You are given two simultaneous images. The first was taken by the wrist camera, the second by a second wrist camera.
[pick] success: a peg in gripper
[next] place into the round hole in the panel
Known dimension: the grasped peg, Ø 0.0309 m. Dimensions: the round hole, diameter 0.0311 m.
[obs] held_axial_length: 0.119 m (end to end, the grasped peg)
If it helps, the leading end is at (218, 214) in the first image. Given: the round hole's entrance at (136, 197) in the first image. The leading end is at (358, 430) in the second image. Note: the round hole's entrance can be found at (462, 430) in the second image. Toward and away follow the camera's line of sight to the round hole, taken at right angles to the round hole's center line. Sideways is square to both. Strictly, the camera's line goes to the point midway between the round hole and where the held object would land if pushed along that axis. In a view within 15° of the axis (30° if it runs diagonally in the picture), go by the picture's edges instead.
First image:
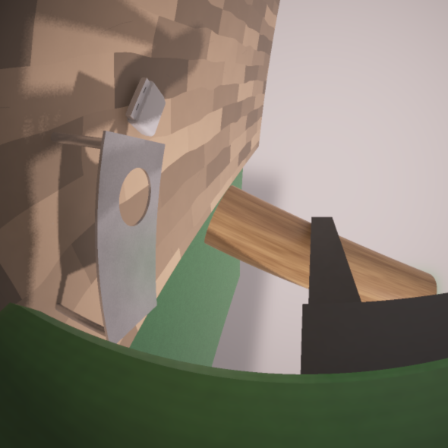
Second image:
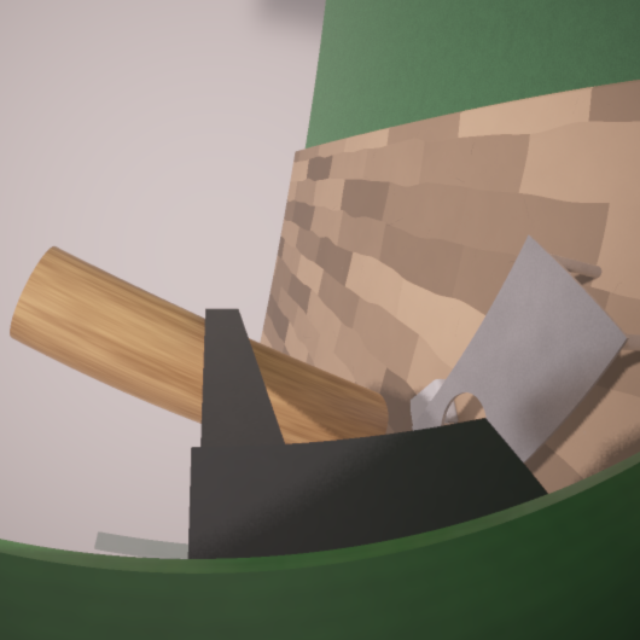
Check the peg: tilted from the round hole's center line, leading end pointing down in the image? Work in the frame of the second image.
yes

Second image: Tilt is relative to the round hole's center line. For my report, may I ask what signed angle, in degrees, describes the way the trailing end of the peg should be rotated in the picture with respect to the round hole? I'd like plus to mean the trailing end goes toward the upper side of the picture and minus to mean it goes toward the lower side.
-14.0°

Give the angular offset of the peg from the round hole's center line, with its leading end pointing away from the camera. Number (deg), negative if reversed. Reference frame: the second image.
11.5

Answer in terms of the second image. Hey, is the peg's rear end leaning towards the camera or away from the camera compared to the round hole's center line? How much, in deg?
towards, 11.5 deg

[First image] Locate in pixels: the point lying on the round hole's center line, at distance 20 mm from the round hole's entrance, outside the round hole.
(167, 204)

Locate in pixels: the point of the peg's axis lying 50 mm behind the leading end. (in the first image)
(312, 257)

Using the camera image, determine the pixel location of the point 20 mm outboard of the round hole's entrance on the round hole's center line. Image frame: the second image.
(422, 431)

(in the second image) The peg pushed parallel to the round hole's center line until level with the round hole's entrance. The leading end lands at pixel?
(462, 429)

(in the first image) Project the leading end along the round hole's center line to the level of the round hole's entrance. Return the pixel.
(136, 197)

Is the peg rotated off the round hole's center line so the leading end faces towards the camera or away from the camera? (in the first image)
towards

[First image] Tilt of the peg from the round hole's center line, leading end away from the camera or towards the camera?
towards

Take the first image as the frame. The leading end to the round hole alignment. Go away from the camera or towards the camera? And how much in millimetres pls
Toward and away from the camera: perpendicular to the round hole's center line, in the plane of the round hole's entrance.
0.0 mm
